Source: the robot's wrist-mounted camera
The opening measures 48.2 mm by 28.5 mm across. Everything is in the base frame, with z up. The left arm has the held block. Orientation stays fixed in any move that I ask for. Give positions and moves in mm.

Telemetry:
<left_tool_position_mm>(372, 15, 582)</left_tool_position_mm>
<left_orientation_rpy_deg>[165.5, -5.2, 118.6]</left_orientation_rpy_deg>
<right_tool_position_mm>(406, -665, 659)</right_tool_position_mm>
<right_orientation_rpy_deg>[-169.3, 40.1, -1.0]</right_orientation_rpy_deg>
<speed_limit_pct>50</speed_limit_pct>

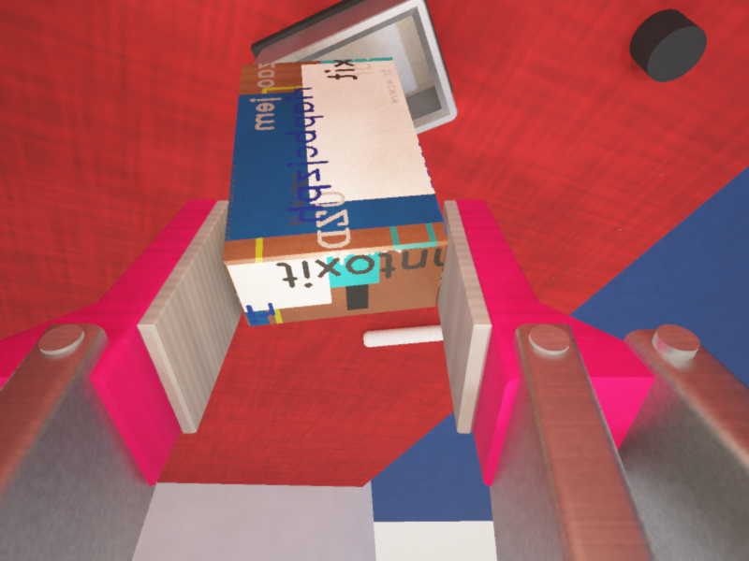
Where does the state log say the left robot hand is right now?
(372, 15, 582)
